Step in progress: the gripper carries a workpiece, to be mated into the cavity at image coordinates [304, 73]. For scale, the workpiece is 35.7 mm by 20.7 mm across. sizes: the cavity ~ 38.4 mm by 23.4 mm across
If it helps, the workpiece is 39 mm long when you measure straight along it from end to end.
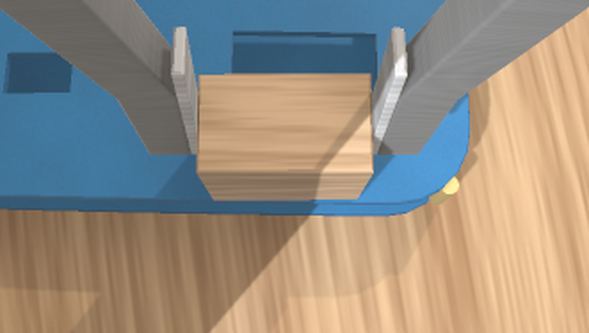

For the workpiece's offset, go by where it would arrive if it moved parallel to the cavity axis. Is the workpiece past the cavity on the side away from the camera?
No
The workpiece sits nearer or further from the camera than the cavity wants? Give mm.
Nearer, 24.1 mm.
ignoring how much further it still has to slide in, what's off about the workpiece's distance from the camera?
it's too close
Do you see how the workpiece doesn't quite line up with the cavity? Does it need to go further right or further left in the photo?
It needs to go further right.
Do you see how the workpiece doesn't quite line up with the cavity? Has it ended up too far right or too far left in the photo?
It's ended up too far left.
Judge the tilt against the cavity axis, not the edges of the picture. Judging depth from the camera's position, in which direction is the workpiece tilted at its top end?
Toward the camera's position
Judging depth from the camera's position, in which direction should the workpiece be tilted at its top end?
Away from the camera's position
